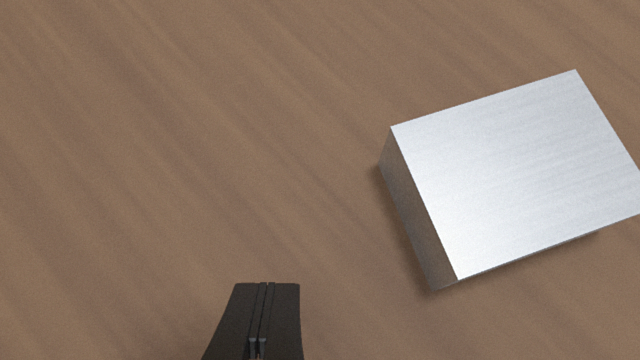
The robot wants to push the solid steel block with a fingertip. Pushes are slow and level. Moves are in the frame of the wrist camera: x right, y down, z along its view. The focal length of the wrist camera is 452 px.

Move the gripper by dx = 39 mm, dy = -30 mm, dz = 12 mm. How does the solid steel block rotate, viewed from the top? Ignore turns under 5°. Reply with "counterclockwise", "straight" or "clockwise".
clockwise
